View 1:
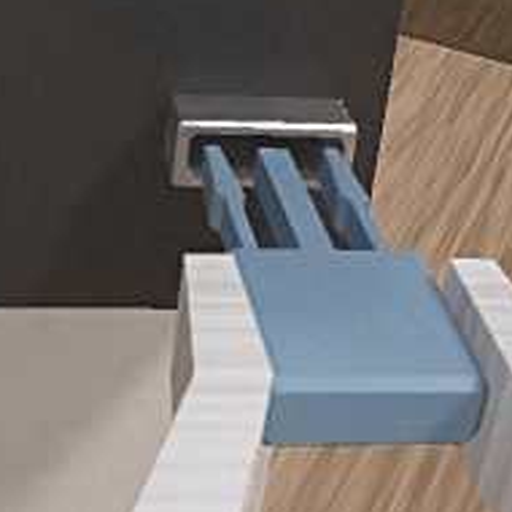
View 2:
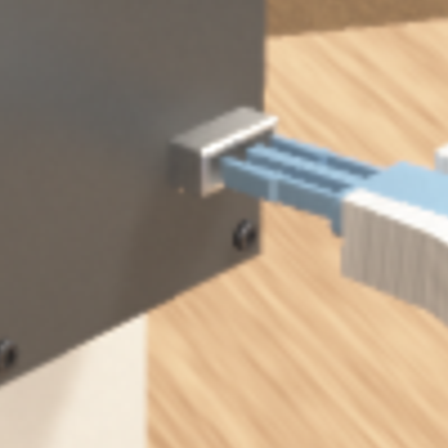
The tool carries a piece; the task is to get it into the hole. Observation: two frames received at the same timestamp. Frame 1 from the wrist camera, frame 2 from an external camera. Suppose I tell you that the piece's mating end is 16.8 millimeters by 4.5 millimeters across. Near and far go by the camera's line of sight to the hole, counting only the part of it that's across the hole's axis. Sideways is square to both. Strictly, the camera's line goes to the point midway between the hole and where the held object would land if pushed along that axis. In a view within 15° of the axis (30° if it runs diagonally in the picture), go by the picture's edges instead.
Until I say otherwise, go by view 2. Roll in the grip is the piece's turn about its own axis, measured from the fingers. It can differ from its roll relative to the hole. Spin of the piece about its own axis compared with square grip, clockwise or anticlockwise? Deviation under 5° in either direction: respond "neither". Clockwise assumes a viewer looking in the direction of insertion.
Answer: neither
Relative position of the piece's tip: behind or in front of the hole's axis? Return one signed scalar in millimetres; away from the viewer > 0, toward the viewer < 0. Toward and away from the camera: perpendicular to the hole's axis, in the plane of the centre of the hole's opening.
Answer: 0.0
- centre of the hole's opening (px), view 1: (266, 157)
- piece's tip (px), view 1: (269, 164)
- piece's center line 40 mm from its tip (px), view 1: (360, 378)
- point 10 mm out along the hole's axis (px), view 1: (285, 201)
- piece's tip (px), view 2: (249, 159)
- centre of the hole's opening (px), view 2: (241, 157)
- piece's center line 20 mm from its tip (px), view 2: (347, 190)
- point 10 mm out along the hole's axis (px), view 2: (289, 172)
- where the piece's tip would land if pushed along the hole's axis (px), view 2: (241, 157)
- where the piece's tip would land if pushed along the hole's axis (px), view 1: (266, 157)
